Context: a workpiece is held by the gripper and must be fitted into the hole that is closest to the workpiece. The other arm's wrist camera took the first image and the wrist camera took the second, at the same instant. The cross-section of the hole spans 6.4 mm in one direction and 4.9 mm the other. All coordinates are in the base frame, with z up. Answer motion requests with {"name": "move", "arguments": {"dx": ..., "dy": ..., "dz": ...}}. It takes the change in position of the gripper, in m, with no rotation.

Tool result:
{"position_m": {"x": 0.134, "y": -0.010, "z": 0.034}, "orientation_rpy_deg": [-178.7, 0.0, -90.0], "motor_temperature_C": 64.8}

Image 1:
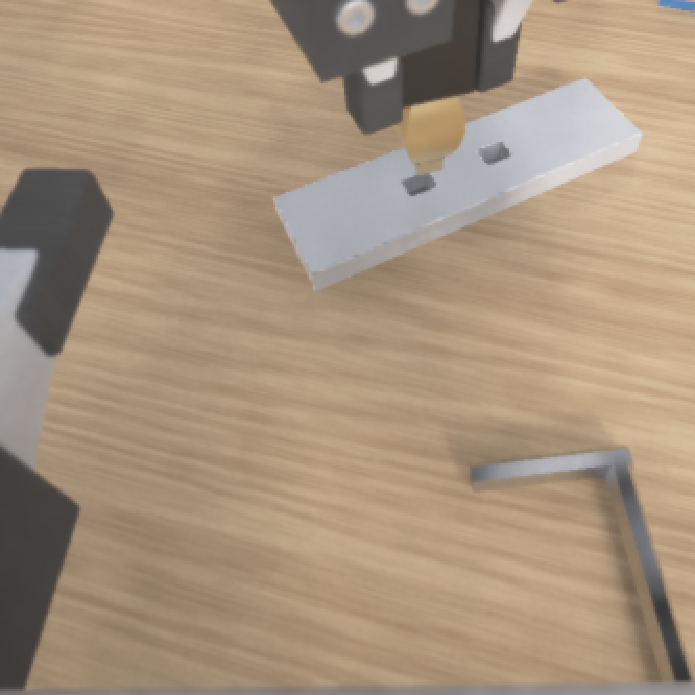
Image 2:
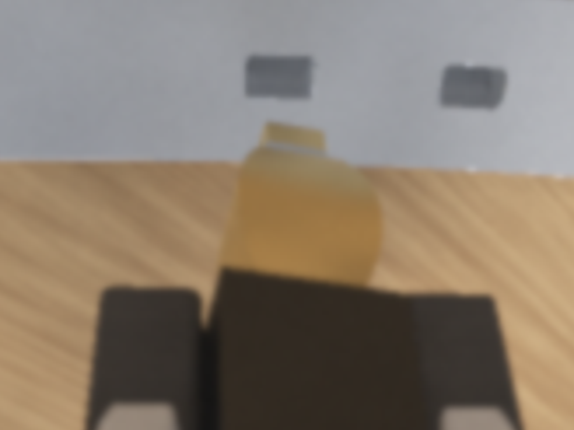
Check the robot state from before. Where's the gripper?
{"x": 0.134, "y": -0.010, "z": 0.034}

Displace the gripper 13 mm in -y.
{"name": "move", "arguments": {"dx": 0.000, "dy": -0.013, "dz": 0.000}}

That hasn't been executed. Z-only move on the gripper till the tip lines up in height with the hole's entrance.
{"name": "move", "arguments": {"dx": 0.000, "dy": 0.000, "dz": -0.007}}
